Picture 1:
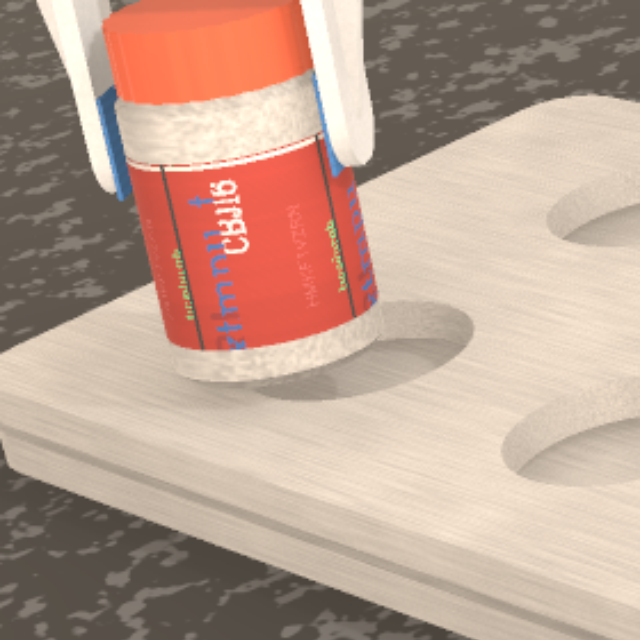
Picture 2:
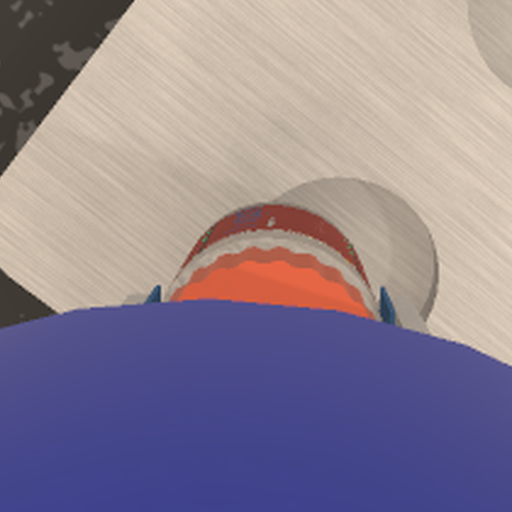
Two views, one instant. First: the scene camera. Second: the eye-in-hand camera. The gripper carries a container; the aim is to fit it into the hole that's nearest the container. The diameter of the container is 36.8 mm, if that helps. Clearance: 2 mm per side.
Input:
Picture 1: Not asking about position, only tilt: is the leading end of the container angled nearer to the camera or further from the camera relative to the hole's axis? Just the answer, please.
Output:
nearer
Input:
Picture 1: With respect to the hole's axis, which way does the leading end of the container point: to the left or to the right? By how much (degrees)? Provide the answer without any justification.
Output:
left, 1.6°
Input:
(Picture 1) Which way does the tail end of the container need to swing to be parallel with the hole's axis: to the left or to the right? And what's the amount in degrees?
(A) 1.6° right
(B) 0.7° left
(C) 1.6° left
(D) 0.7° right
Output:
C
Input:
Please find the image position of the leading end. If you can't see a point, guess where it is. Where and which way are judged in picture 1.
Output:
(281, 354)
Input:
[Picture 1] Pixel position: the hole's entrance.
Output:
(358, 349)
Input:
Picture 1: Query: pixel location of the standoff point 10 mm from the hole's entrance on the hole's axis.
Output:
(345, 297)
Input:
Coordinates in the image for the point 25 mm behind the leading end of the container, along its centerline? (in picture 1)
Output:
(251, 217)
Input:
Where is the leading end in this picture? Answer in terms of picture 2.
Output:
(273, 291)
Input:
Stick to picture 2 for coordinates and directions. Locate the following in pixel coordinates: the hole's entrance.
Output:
(337, 276)
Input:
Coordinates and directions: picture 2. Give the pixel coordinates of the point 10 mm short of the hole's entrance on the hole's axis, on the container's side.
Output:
(340, 291)
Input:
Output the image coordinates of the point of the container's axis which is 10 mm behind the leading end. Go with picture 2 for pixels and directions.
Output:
(272, 301)
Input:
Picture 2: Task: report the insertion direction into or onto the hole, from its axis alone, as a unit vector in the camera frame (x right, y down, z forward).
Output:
[0.00, -0.22, 0.97]
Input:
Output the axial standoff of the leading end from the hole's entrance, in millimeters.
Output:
1.6 mm
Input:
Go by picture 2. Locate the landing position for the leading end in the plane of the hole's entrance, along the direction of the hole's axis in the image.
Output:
(274, 288)
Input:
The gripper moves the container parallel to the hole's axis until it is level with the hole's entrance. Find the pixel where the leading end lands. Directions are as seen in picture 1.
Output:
(283, 363)
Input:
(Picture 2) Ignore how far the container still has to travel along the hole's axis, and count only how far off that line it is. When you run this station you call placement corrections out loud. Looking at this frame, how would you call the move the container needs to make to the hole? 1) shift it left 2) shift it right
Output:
2
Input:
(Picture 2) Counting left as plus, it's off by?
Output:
13.0 mm
